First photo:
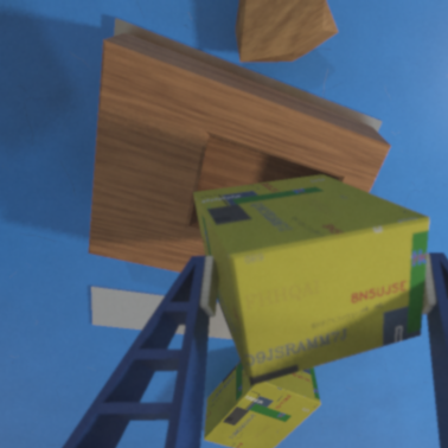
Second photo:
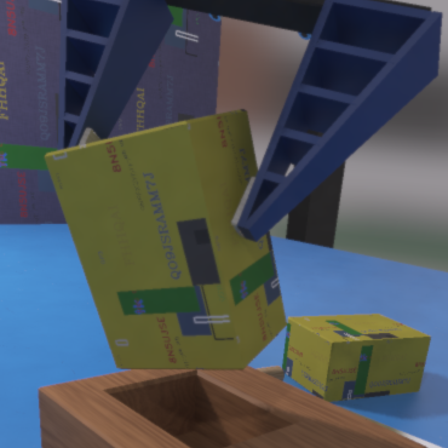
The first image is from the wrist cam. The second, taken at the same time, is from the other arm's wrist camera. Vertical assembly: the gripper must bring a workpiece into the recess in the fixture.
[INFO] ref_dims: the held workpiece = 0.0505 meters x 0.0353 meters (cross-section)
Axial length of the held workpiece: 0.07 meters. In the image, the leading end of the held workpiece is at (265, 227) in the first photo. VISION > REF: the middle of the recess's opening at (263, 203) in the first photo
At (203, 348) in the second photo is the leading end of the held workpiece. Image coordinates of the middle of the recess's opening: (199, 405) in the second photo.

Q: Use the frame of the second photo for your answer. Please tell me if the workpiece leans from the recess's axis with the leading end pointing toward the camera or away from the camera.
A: Away
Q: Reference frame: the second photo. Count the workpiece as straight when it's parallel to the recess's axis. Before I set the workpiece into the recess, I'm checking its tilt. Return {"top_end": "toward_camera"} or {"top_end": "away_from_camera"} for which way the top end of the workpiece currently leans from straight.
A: {"top_end": "toward_camera"}
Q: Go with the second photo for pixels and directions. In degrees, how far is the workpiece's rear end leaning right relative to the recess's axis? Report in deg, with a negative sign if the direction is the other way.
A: -17
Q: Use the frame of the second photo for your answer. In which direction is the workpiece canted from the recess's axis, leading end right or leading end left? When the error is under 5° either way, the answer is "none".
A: Right
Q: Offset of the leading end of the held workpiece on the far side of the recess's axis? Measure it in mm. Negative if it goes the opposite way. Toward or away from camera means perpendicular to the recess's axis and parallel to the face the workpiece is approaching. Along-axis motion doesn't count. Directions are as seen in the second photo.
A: 0
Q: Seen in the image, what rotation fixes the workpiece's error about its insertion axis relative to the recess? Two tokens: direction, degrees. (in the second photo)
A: clockwise 21
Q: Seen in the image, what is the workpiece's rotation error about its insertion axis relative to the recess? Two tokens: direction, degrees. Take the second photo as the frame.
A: anticlockwise 21
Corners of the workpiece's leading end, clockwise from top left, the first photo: (195, 193), (320, 176), (324, 254), (211, 277)
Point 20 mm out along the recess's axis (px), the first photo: (265, 224)
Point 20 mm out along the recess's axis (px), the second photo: (202, 353)
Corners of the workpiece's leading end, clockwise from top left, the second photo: (120, 369), (171, 331), (284, 327), (243, 369)
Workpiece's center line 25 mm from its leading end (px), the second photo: (185, 279)
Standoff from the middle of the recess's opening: 22 mm
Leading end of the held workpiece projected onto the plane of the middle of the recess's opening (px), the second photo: (199, 405)
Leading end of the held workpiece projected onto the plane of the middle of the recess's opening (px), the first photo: (263, 203)
